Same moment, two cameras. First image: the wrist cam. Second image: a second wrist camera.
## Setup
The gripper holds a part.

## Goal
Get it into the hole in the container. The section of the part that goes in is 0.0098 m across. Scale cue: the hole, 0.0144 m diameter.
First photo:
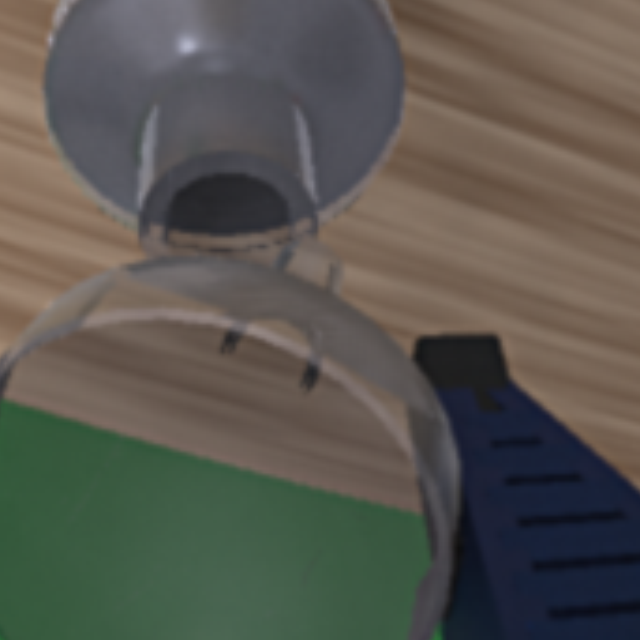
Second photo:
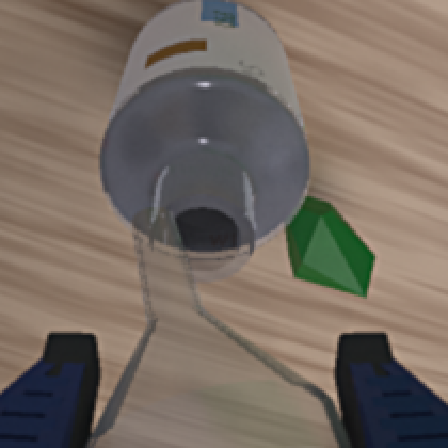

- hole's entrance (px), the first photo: (228, 227)
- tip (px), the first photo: (308, 272)
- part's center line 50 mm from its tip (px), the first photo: (201, 510)
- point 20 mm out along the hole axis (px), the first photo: (231, 349)
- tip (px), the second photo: (152, 221)
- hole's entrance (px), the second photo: (202, 240)
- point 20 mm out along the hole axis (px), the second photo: (200, 308)
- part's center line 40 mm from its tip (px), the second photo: (201, 416)
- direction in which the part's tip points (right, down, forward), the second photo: [-0.24, -0.68, 0.69]
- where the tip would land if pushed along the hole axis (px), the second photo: (152, 217)
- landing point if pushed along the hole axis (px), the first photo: (308, 263)
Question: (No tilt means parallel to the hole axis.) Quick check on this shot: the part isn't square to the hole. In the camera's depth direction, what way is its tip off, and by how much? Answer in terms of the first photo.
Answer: Away from the camera, 17°
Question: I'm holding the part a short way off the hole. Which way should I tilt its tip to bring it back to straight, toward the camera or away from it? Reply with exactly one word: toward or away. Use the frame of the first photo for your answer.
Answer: toward
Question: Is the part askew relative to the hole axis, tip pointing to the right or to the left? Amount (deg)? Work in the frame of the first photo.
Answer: right, 12 degrees
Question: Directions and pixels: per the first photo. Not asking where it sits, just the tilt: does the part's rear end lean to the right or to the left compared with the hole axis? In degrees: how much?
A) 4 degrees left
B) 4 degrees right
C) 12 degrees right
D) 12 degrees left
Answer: D
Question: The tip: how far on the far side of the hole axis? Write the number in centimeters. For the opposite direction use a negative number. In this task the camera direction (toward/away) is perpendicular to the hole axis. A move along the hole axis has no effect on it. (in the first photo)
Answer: +0.6
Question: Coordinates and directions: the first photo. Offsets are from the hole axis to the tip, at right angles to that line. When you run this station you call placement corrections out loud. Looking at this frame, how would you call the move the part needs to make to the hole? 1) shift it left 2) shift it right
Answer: 1
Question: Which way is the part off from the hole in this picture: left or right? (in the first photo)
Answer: right
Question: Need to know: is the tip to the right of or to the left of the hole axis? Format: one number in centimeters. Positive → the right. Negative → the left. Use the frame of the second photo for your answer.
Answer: -0.9
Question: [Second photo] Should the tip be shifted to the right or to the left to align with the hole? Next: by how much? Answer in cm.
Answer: right, 0.9 cm
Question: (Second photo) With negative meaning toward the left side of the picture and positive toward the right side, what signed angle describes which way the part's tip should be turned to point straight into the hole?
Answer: +15°
